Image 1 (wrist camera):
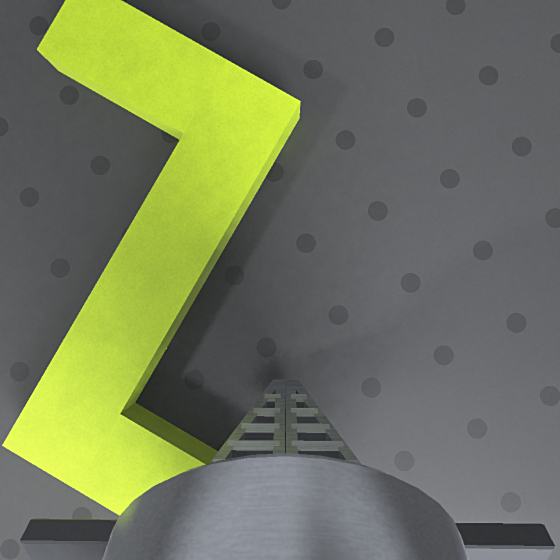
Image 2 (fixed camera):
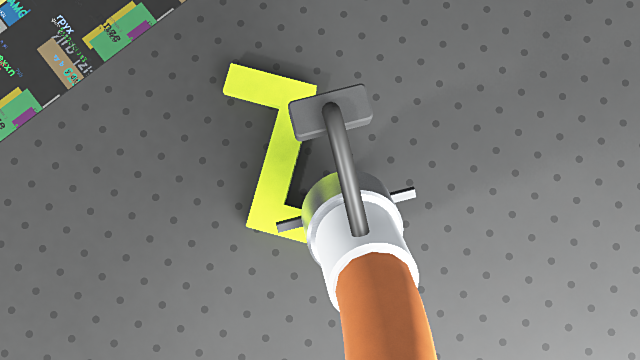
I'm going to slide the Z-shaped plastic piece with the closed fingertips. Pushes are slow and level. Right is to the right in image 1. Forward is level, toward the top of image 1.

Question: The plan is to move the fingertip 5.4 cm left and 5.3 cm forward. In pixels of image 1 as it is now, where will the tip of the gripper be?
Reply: (128, 242)

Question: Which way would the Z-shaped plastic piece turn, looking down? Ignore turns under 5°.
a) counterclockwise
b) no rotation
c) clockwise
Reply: b

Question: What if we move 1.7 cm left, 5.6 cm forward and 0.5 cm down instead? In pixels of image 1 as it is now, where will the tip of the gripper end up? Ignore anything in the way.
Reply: (238, 234)

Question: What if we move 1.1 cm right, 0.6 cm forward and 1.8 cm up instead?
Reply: (321, 391)
